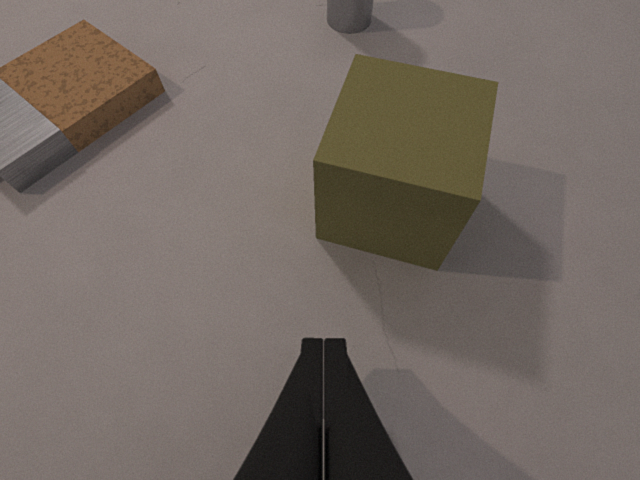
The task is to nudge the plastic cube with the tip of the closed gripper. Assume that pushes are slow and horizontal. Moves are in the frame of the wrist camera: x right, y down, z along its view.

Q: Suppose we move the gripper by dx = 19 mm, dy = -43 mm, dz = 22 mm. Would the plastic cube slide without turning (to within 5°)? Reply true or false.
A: true

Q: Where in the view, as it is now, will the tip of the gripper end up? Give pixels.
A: (382, 210)

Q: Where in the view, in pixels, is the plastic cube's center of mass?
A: (398, 167)

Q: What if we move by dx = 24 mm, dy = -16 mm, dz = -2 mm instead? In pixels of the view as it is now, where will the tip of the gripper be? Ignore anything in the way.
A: (418, 308)

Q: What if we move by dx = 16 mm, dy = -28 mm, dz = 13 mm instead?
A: (377, 260)
